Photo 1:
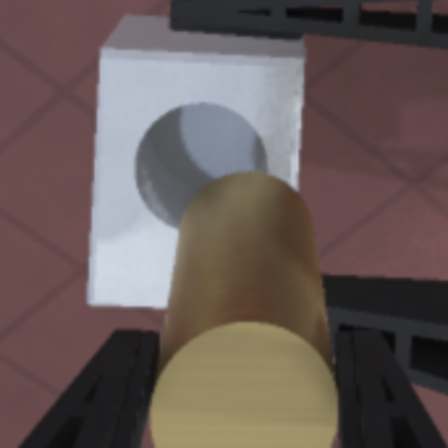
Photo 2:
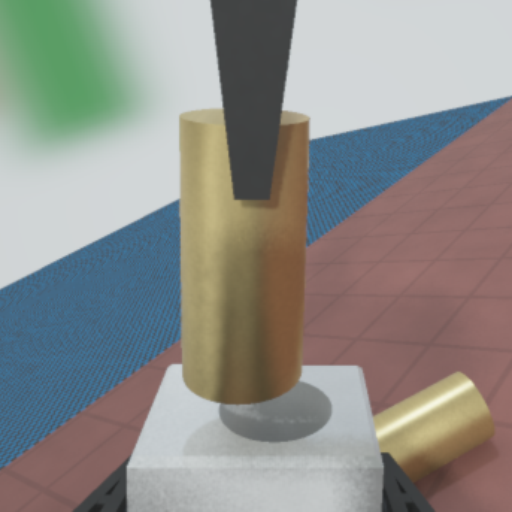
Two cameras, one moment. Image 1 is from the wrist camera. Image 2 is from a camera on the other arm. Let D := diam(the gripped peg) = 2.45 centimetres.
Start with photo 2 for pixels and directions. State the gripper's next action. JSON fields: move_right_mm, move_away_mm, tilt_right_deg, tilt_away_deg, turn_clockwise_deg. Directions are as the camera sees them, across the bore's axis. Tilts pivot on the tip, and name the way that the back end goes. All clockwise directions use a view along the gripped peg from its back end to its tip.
{"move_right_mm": 7.3, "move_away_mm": 9.5, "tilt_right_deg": 0, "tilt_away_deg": 3, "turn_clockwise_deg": 0}
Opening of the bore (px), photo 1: x=201, y=168
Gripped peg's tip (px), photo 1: x=246, y=238
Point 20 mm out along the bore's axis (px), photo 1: x=190, y=210
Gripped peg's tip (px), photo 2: x=242, y=369
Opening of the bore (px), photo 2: x=276, y=407
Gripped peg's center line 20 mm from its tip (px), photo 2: x=243, y=278
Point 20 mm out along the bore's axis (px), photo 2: x=277, y=323
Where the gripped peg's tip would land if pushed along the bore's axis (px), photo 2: x=242, y=433
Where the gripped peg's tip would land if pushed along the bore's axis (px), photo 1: x=250, y=205
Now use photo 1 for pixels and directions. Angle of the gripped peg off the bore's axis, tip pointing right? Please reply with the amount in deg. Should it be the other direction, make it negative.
-3
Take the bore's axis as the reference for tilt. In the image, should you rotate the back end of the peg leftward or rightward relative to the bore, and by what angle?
Leftward, 3°
